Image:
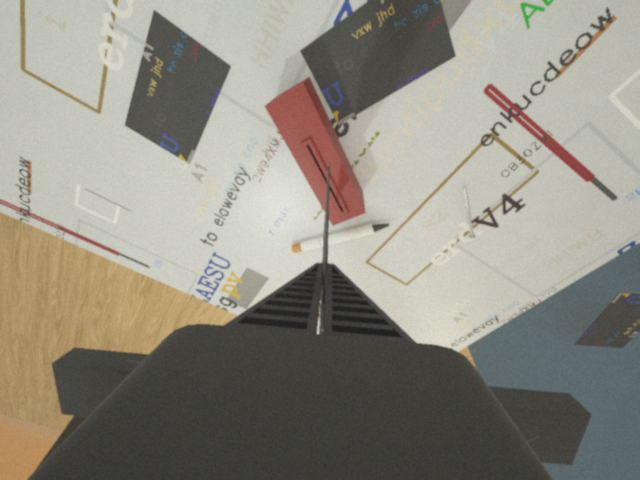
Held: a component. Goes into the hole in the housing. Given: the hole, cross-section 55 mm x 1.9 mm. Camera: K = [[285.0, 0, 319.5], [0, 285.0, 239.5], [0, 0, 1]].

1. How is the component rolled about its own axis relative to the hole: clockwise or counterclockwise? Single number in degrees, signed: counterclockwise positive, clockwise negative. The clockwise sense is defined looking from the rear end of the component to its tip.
-30
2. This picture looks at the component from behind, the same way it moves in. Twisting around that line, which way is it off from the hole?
Clockwise.
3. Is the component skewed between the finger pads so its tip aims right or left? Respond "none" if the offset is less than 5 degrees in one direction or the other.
none
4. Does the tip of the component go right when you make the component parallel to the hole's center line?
Yes
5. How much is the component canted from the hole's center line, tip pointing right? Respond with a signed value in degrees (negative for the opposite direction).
-2
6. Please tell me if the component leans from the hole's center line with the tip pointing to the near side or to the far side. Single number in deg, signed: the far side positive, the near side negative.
-1
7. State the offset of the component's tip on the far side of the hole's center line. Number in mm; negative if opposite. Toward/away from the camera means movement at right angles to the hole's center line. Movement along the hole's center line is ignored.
+3
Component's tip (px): (326, 203)
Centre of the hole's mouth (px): (326, 180)
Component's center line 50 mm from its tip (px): (324, 255)
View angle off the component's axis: 29 degrees
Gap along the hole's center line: 28 mm
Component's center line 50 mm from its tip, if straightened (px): (320, 253)
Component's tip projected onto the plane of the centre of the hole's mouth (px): (328, 185)
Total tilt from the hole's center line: 2 degrees
